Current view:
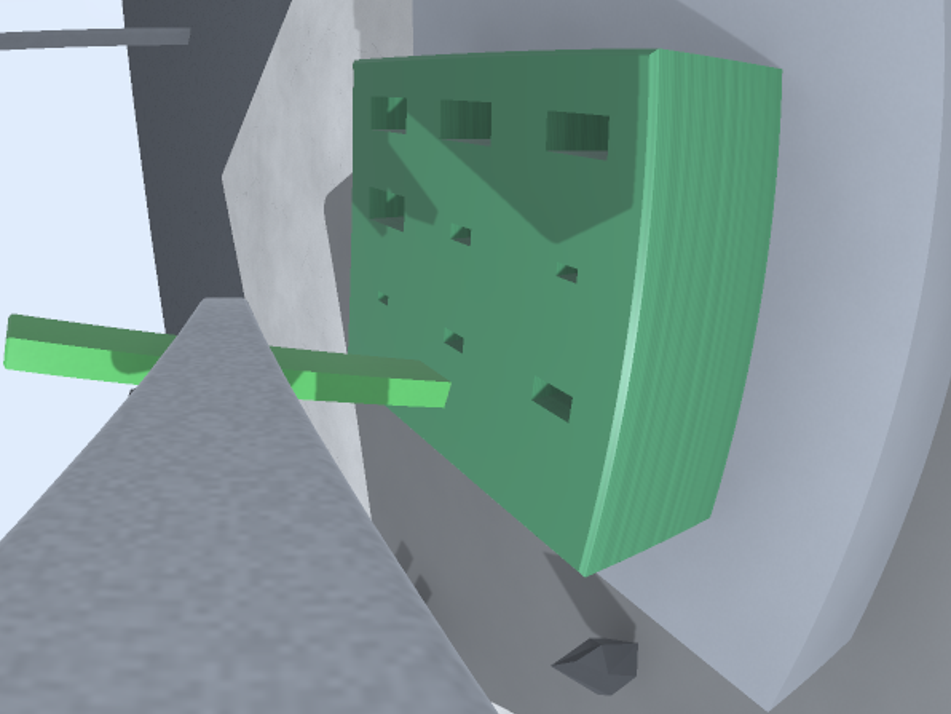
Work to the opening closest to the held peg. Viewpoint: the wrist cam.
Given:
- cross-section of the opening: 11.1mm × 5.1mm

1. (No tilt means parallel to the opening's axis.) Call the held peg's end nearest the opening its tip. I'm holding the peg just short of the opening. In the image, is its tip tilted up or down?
Down
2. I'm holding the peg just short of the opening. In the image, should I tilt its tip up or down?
Up
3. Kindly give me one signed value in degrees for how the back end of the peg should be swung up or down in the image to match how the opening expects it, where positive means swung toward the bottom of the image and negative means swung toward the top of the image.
+11°
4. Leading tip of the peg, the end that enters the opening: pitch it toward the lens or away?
Toward the lens
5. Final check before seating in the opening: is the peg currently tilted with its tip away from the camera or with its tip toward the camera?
It is tilted with its tip 6° away from the camera.
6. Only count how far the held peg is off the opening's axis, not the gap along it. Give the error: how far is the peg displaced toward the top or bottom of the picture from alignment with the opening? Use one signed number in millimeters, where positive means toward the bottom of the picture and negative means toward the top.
-7.0 mm
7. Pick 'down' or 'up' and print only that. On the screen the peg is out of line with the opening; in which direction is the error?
up
